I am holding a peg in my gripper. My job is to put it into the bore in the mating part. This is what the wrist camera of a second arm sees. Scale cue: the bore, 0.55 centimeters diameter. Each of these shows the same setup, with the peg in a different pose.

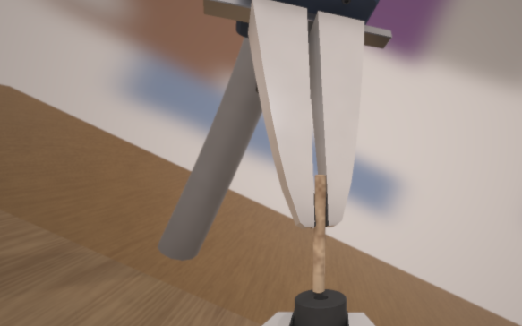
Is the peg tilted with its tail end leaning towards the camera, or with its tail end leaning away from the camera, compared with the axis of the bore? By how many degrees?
2° towards
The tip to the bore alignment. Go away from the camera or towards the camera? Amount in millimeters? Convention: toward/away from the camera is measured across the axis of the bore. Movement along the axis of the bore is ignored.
3.7 mm towards
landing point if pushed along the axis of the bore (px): (318, 293)

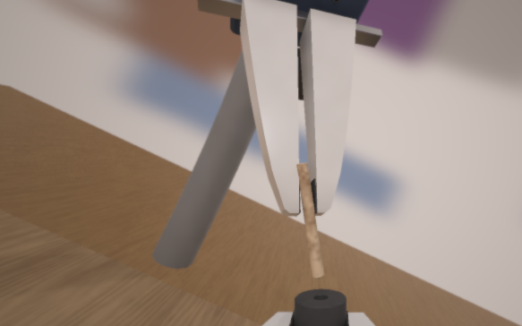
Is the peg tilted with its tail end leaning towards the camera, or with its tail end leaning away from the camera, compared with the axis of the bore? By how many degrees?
3° towards
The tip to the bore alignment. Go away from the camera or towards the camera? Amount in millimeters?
4.1 mm towards
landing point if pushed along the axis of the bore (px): (317, 293)

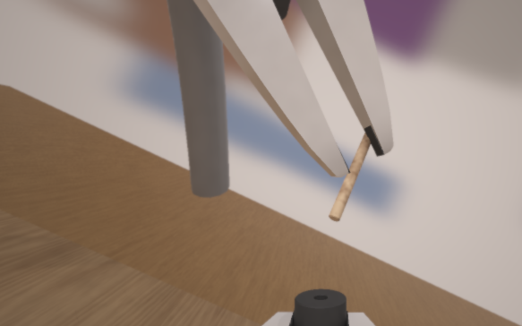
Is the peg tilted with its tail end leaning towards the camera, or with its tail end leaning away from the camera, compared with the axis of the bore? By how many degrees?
27° away
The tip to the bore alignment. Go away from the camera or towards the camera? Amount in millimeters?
3.0 mm away
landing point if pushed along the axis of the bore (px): (332, 300)

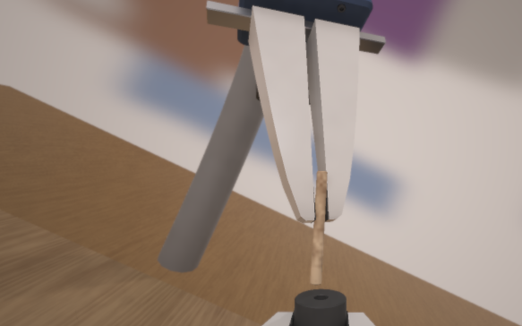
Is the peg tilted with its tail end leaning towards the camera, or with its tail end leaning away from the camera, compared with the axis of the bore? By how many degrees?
0°
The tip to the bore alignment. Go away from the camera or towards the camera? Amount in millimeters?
7.2 mm towards
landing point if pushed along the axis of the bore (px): (315, 290)

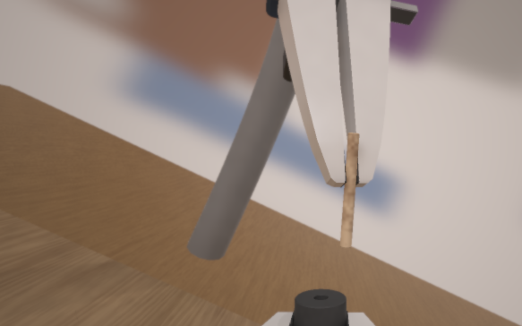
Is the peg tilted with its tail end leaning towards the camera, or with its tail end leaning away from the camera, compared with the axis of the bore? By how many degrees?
9° towards
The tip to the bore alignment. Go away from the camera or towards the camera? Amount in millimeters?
2.3 mm towards
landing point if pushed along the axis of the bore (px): (345, 295)

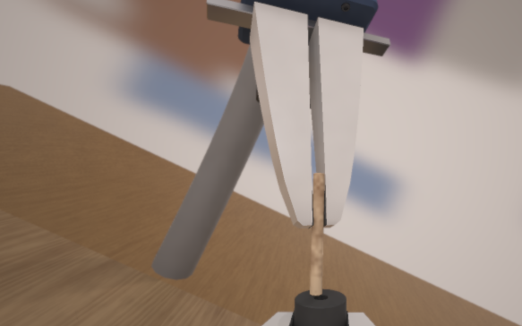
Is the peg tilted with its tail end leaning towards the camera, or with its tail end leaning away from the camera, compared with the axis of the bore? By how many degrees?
2° away
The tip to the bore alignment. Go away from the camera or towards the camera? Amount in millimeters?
1.2 mm away
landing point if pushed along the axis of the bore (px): (315, 298)

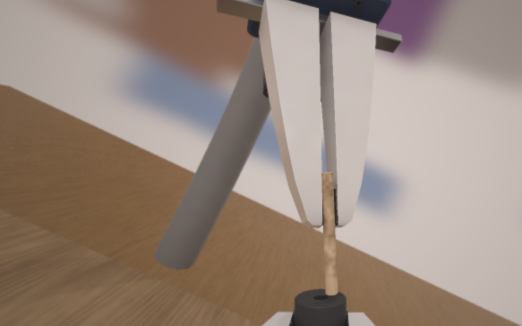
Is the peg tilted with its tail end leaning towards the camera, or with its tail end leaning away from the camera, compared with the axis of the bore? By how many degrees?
1° towards
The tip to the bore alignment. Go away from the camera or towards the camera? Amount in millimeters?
1.5 mm away
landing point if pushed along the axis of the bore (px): (331, 298)

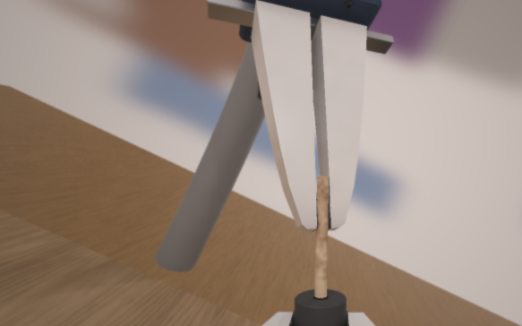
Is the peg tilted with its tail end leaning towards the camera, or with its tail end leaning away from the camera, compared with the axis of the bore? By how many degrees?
0°
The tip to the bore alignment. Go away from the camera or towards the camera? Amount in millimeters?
0.0 mm
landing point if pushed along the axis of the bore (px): (320, 297)
